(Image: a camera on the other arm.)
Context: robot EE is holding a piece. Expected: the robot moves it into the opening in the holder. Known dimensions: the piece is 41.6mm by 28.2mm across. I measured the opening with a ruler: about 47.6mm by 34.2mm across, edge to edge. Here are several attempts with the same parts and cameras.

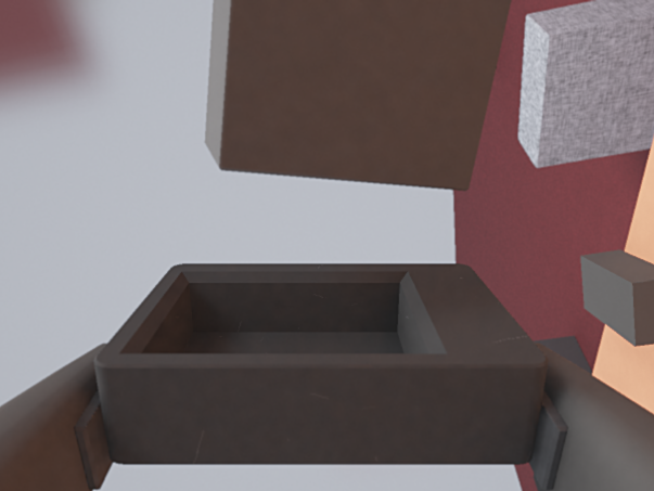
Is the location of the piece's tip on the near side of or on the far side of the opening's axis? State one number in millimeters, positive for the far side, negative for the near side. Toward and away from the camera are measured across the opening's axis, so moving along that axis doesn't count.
2.6

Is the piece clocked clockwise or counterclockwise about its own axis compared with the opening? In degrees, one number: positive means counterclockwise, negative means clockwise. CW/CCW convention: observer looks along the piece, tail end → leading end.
16

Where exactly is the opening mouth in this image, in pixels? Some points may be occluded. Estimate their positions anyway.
(289, 304)

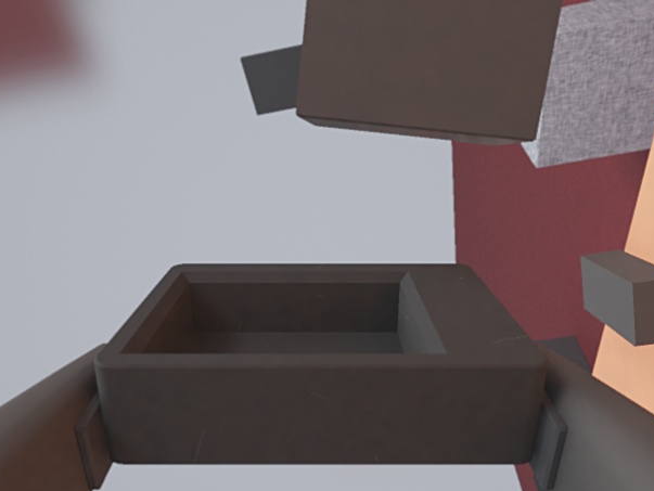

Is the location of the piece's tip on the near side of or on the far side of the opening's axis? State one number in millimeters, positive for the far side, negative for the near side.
16.2

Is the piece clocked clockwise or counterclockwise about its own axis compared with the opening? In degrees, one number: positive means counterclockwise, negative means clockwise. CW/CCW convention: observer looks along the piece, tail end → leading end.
-6

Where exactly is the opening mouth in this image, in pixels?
(289, 304)

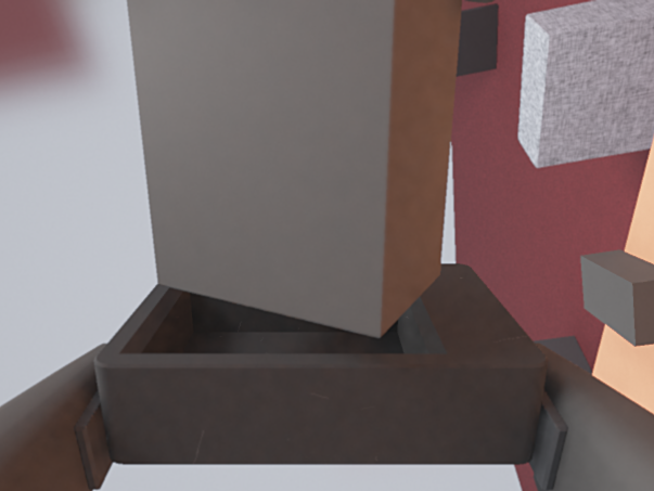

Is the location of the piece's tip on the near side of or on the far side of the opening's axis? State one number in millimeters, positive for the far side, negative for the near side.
-5.6

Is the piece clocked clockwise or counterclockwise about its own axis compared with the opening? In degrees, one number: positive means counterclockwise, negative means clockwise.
-29

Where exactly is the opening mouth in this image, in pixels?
(289, 304)

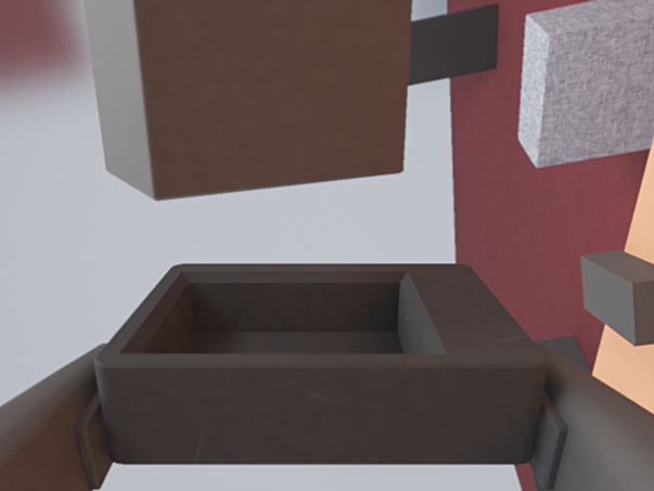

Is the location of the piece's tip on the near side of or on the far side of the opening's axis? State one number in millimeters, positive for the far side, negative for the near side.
-3.5

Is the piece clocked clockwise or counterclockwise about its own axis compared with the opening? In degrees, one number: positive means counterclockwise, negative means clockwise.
33

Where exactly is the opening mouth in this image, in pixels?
(289, 304)
